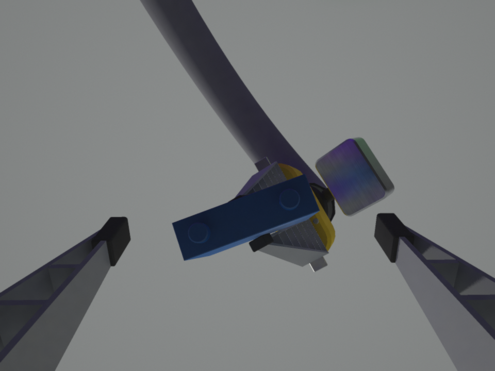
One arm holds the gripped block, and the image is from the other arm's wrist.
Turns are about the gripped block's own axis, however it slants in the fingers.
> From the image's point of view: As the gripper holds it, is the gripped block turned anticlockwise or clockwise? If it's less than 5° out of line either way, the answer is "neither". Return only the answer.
Clockwise
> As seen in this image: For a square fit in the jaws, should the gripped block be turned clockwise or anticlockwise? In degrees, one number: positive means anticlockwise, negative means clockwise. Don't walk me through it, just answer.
8
